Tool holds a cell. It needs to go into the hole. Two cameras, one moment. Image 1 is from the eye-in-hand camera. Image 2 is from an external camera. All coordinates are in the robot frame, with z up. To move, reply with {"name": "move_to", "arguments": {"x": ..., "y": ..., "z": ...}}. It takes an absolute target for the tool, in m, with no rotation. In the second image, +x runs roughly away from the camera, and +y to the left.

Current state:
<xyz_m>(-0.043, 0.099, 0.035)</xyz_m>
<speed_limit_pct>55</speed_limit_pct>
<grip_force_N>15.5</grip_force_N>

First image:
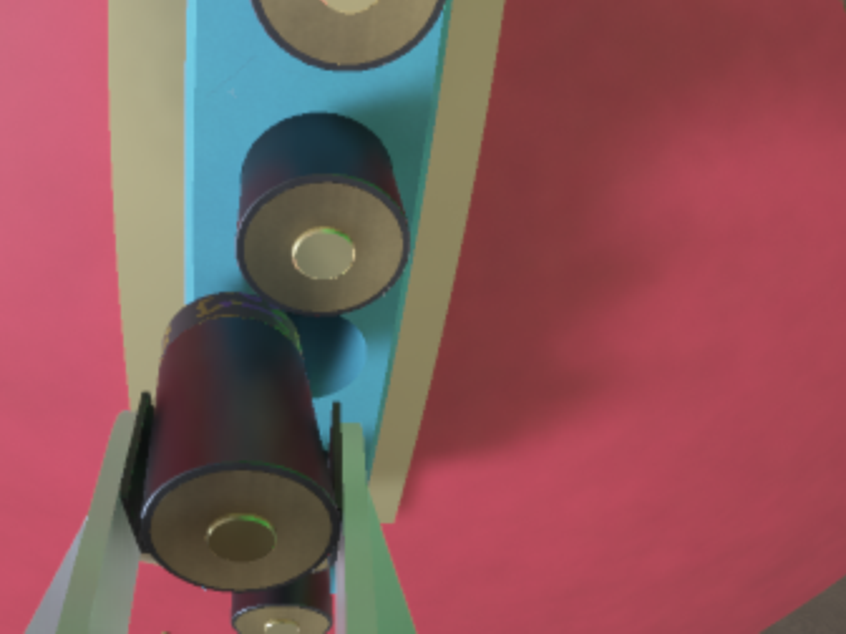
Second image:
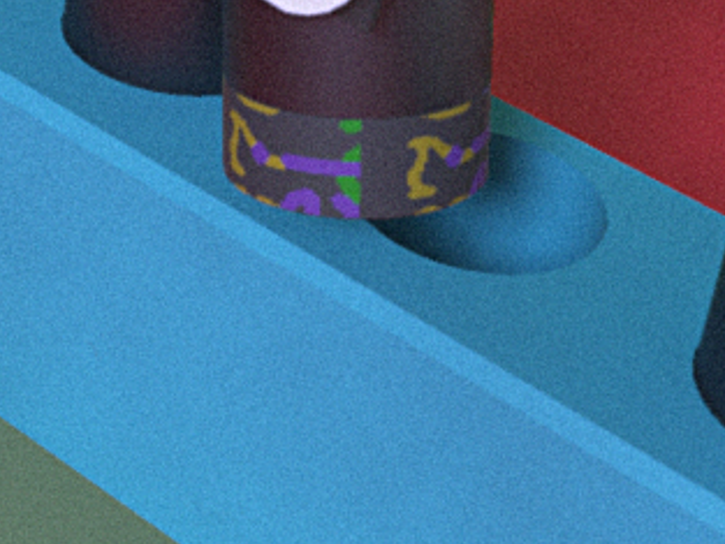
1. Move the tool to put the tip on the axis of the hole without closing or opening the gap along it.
{"name": "move_to", "arguments": {"x": -0.036, "y": 0.086, "z": 0.035}}
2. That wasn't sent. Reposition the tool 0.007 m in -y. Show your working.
Now at (-0.043, 0.099, 0.035)
Move by (0.000, -0.007, 0.000)
x: -0.043 + 0.000 = -0.043
y: 0.099 - 0.007 = 0.092
z: 0.035 + 0.000 = 0.035
Answer: {"name": "move_to", "arguments": {"x": -0.043, "y": 0.092, "z": 0.035}}
